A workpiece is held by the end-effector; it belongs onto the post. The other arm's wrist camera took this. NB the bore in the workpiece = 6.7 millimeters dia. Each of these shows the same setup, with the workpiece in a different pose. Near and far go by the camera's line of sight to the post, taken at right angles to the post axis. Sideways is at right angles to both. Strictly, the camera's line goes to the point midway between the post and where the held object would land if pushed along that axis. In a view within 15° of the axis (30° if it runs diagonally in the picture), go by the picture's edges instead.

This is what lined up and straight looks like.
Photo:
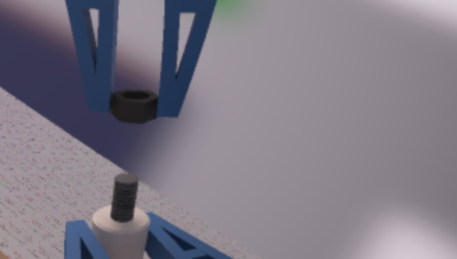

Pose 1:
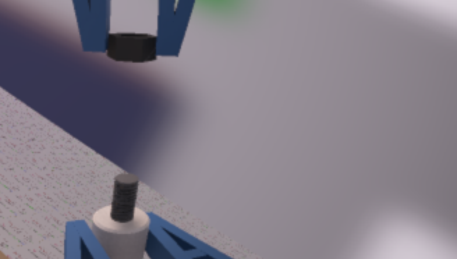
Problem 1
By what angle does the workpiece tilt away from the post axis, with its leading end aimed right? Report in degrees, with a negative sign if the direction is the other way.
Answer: -0.6
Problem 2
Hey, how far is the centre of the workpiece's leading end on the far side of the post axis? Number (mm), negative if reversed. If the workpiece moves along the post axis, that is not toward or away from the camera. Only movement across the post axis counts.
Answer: -3.5
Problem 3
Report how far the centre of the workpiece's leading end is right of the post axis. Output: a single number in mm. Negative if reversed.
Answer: -1.5
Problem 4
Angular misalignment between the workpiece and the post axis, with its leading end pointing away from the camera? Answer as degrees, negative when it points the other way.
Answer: -4.5
